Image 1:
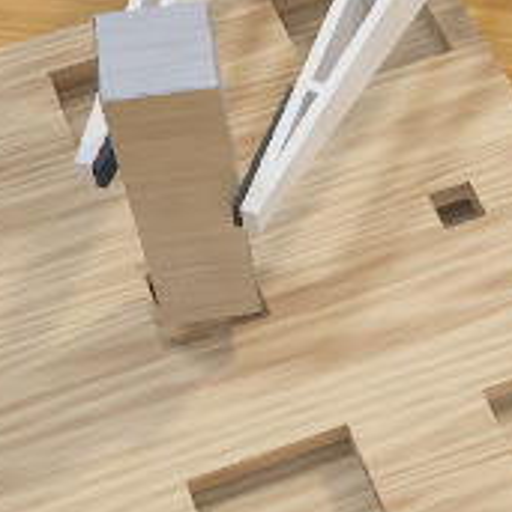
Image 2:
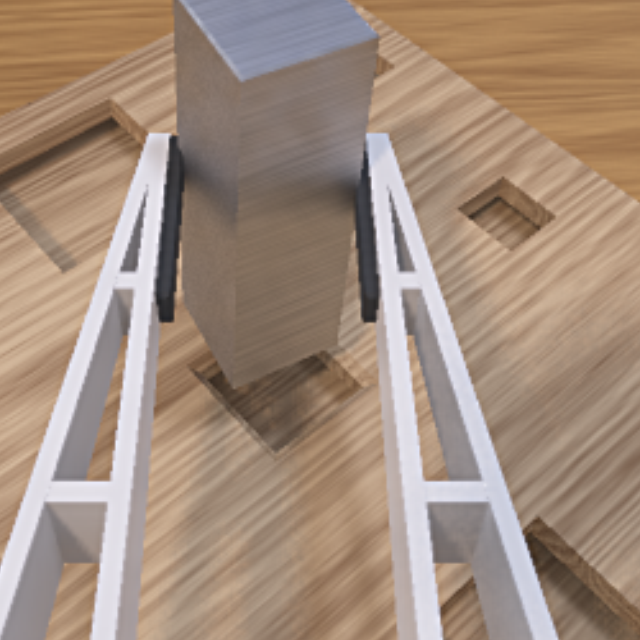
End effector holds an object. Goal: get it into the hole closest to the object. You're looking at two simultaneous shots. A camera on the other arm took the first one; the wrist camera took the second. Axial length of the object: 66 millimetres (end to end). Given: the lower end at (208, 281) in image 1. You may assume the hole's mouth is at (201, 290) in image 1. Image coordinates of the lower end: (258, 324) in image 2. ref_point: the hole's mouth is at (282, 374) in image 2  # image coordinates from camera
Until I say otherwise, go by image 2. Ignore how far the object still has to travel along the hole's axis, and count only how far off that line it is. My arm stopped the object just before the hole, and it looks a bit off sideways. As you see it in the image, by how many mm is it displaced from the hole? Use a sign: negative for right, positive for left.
+5 mm

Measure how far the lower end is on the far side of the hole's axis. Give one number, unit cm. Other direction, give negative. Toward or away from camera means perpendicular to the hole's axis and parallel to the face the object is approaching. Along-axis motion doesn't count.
0.3

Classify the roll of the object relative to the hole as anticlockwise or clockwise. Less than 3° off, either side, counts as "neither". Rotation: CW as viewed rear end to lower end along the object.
clockwise

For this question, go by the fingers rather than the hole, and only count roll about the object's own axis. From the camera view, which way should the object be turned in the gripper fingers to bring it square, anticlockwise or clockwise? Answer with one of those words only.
clockwise

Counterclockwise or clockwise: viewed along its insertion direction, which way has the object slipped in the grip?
It has slipped counterclockwise in the grip.

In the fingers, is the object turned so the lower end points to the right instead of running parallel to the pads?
no

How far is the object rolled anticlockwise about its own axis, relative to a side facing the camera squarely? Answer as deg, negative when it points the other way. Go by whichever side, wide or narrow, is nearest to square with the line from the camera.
29.8

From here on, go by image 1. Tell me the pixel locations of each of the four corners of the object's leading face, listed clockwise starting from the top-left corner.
(160, 251), (248, 239), (257, 312), (167, 324)

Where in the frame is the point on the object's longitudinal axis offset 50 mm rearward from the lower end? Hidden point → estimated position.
(170, 116)

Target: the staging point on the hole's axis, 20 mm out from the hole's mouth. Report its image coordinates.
(187, 234)

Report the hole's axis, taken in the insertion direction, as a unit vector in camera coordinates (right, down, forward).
[0.03, 0.47, 0.88]

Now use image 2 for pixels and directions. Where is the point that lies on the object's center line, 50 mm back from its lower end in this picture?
(269, 106)

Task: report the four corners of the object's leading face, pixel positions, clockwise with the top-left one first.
(186, 304), (281, 267), (333, 345), (234, 387)

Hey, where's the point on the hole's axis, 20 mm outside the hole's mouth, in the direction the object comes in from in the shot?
(287, 304)

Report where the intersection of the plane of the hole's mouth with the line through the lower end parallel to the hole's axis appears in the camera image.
(257, 357)

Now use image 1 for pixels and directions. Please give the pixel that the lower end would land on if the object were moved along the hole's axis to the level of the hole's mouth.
(214, 308)
